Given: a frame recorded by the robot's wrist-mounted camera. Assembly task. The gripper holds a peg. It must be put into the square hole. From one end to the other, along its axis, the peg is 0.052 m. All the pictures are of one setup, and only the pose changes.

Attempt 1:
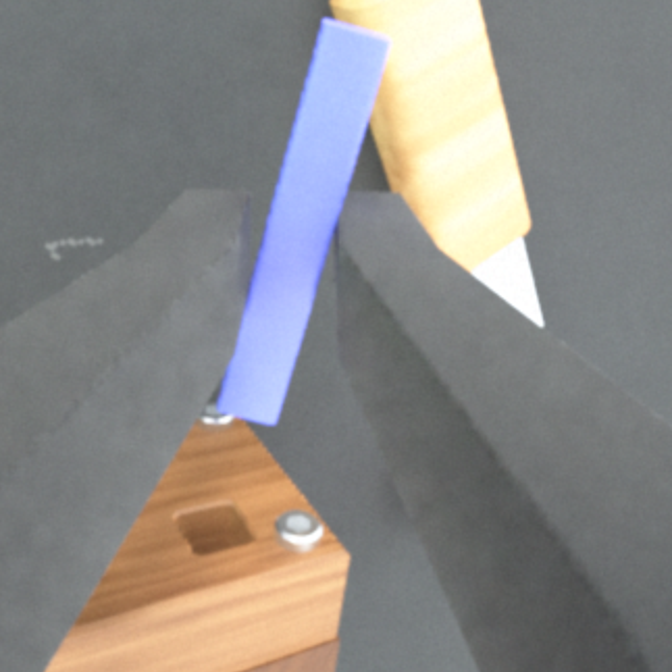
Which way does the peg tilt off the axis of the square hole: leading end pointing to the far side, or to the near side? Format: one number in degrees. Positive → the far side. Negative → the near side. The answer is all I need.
1

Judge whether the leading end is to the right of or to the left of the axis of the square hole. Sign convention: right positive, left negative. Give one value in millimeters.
3

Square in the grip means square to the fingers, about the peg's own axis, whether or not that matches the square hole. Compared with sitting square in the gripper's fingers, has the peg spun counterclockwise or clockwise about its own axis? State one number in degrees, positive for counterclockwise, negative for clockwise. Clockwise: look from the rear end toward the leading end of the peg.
0

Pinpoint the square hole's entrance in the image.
(214, 526)

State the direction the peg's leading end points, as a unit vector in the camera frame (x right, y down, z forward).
[-0.27, 0.92, 0.28]

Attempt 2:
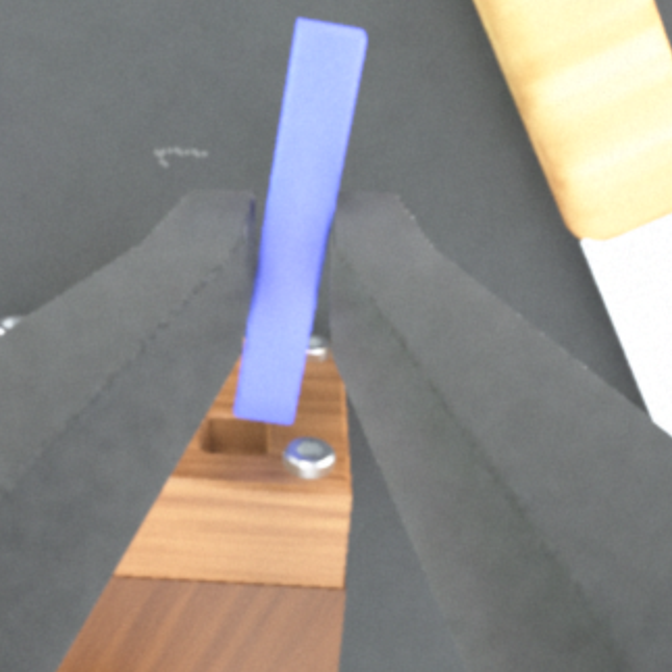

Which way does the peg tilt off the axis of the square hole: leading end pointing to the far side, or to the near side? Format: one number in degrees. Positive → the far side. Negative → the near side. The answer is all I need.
3

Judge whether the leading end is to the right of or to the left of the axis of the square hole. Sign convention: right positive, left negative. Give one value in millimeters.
4

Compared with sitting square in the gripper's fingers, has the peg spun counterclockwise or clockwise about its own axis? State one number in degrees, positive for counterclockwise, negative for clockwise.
0

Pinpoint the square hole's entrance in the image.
(236, 433)

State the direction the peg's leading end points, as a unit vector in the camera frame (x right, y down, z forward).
[-0.17, 0.93, 0.34]

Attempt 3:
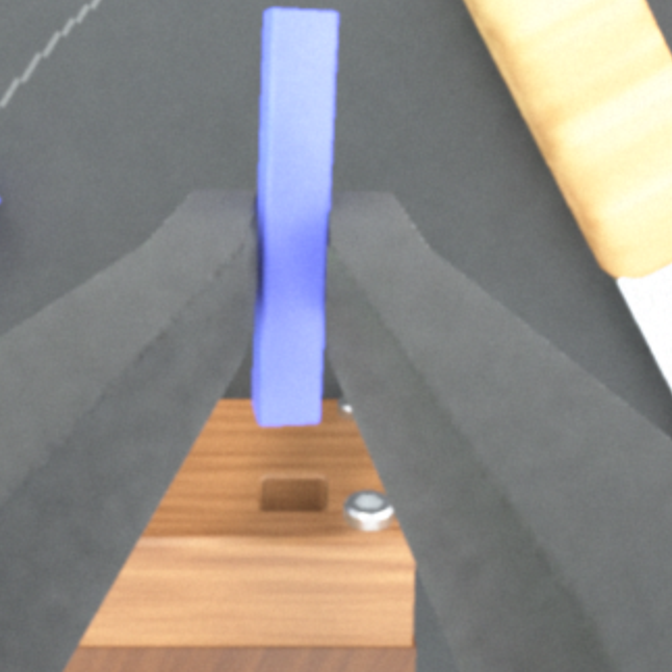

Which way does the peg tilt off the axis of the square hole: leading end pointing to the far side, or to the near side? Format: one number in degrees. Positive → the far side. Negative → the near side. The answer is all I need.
-1

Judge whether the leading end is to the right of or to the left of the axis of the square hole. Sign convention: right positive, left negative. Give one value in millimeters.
-1

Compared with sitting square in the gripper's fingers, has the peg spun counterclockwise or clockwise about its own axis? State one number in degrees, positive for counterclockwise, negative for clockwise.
11

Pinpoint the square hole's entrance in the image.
(292, 492)

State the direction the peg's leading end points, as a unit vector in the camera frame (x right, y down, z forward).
[-0.04, 0.99, 0.16]

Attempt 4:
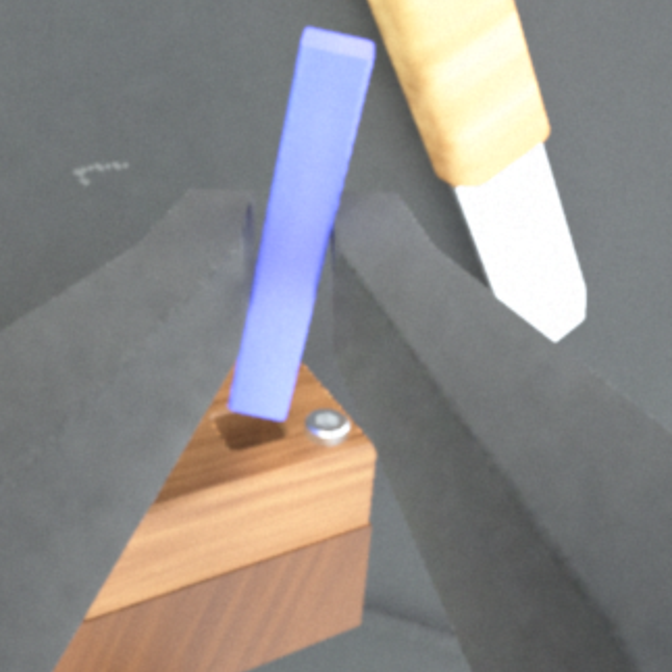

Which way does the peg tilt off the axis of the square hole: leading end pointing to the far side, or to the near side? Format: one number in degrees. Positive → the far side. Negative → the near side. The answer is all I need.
6

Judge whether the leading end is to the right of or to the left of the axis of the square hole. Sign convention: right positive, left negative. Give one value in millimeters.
1

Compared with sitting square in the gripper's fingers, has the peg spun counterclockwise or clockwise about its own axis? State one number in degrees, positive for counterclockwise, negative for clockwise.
-4

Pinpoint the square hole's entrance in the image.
(248, 425)

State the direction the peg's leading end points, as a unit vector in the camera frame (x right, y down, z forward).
[-0.20, 0.88, 0.44]

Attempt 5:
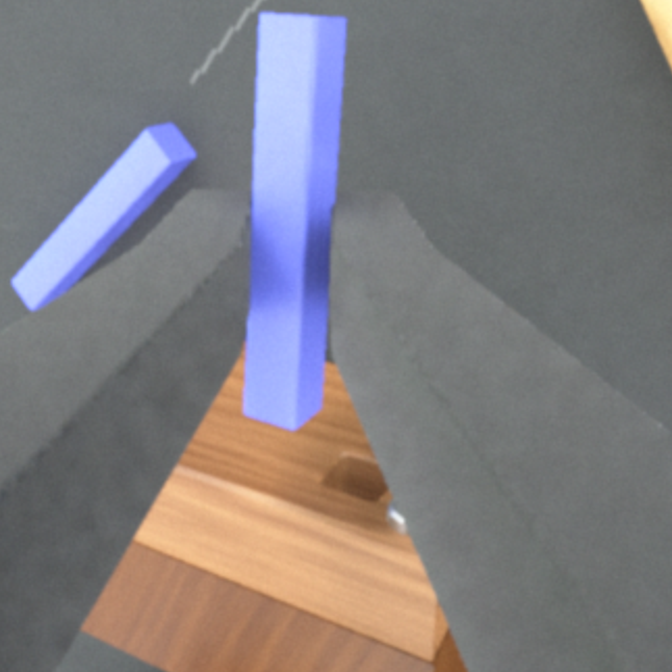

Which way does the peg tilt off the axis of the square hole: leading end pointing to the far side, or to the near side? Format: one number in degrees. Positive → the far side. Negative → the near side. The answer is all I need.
-1

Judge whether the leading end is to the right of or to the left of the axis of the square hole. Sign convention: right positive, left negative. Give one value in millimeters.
-11

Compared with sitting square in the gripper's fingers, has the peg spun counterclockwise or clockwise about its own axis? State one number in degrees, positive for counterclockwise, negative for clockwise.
-29

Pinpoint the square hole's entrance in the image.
(360, 475)

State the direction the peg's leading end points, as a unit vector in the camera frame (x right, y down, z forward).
[-0.06, 0.97, 0.22]

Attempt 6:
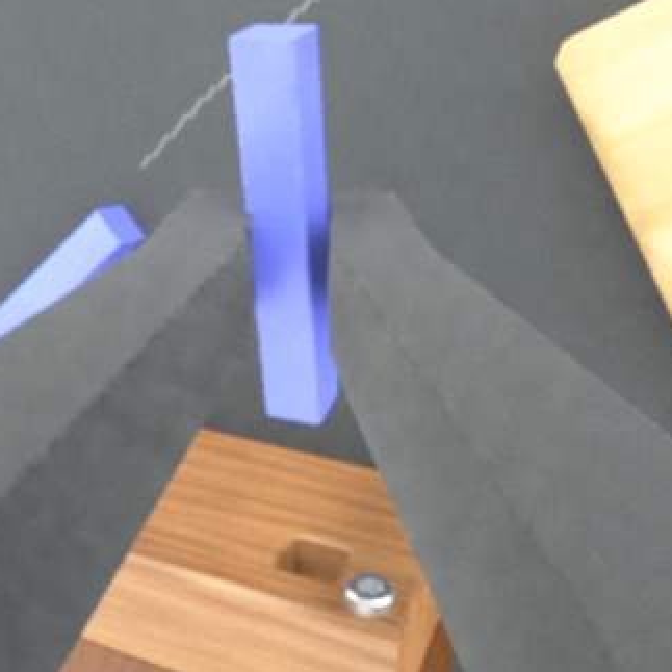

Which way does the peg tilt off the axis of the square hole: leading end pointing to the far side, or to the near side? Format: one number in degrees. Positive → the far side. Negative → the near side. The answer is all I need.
16

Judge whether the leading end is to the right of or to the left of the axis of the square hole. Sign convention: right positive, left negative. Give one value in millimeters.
-3

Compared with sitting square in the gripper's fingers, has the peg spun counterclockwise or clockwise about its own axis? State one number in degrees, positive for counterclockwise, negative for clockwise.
-20

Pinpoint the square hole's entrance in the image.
(313, 557)

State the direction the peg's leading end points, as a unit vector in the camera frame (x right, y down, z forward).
[0.06, 0.92, 0.40]
